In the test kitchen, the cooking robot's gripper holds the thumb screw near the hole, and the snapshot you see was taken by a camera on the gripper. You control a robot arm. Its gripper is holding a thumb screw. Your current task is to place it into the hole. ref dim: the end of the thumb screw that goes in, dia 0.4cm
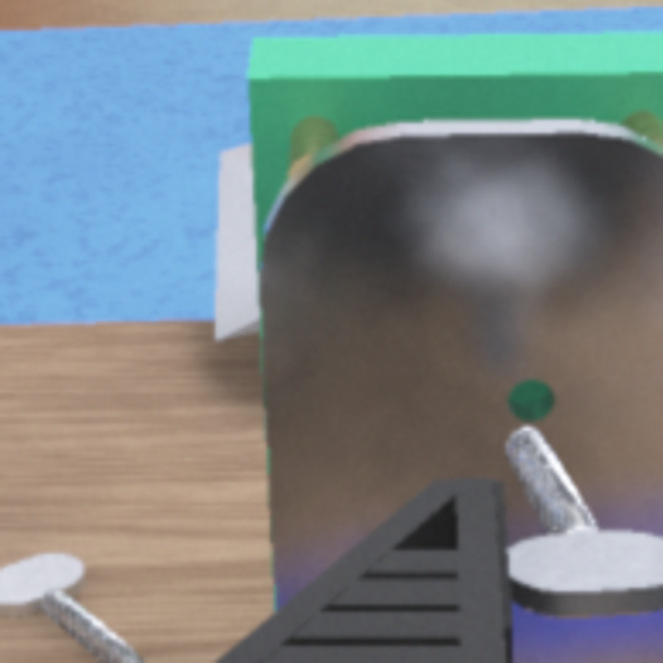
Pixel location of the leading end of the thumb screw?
[525, 447]
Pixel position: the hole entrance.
[531, 400]
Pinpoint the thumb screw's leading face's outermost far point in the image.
[530, 465]
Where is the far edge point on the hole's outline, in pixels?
[536, 421]
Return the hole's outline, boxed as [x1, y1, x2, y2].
[507, 379, 554, 421]
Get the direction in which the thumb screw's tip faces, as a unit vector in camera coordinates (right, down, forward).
[-0.15, -0.34, 0.93]
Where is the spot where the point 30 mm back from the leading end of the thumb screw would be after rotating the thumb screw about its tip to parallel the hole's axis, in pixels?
[567, 627]
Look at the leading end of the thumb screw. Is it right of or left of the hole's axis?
left
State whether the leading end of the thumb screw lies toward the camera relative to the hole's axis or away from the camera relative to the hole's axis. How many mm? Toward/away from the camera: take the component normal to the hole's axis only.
0 mm
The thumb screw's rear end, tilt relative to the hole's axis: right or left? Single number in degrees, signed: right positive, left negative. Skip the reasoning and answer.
6.5
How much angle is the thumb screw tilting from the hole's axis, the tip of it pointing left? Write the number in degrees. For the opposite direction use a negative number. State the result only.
6.5
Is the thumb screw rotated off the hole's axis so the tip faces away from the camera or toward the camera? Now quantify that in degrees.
away, 5.7°
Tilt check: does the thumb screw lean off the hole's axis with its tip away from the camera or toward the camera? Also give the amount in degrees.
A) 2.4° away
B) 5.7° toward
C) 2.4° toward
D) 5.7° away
D
